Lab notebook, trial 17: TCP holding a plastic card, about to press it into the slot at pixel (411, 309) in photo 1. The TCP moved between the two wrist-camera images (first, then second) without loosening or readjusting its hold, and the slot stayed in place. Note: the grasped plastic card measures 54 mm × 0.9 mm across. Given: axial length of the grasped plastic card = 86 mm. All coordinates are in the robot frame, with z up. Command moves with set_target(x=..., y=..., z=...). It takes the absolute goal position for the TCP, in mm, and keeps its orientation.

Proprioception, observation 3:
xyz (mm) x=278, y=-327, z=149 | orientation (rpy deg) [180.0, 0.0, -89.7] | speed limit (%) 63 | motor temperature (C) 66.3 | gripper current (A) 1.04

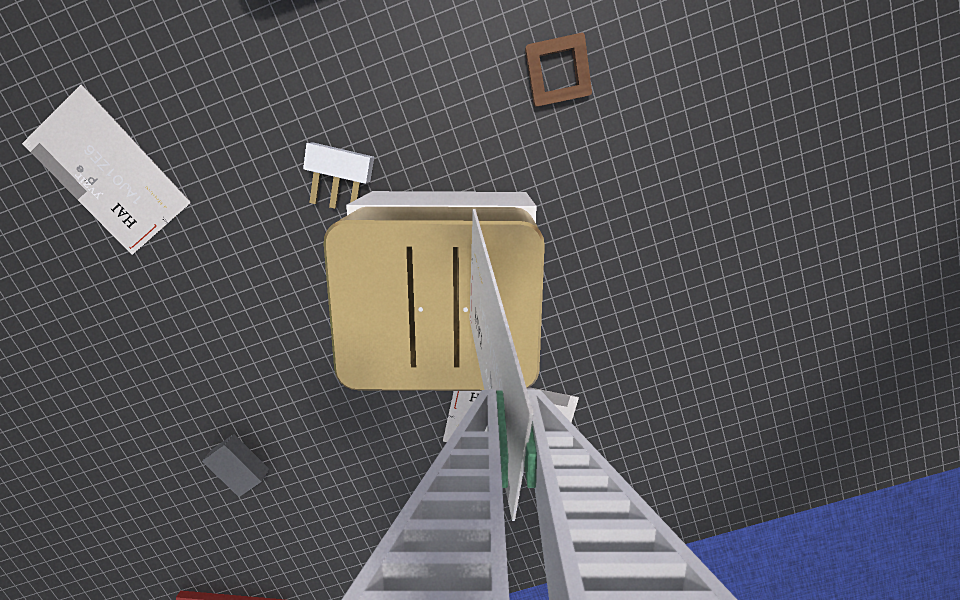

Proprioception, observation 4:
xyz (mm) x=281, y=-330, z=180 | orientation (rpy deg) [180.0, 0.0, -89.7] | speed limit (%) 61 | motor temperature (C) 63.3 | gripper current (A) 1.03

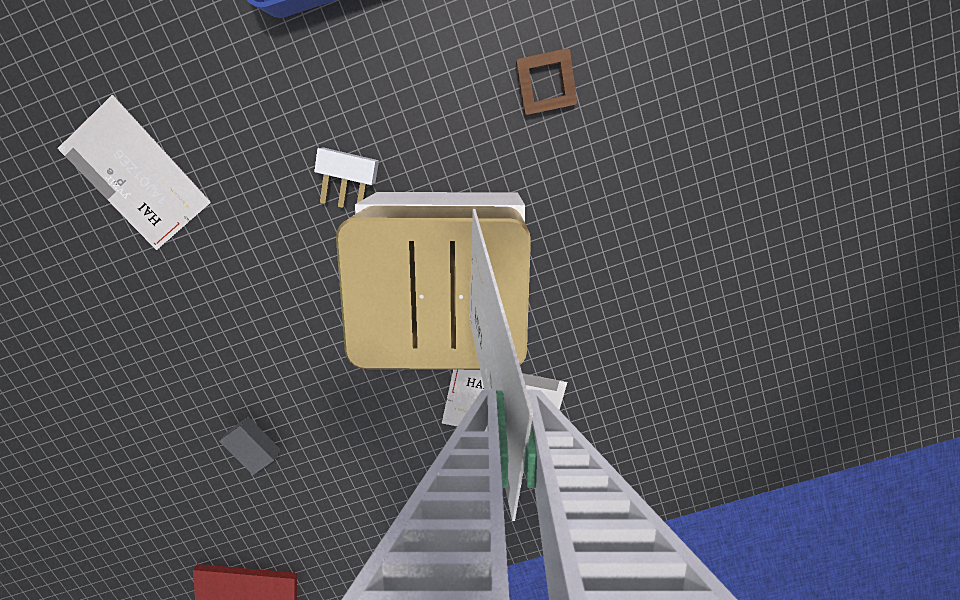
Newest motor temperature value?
63.3 C

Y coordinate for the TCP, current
-330 mm

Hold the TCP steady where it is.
set_target(x=281, y=-330, z=180)
